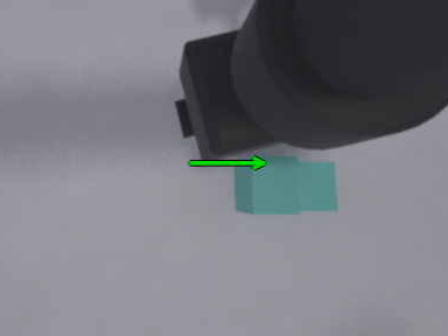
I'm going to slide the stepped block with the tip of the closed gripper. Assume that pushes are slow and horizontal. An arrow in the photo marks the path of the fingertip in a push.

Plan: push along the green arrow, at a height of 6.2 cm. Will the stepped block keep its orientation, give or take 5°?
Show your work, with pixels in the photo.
The push goes from (190, 163) to (263, 163).
In the photo, it goes mostly right.
The center of mass is at (272, 186). Projected to the push's height, it's at (286, 185).
The push's line passes above the center of mass.
Pushing right, above the center of mass, turns it clockwise.
Answer: No.
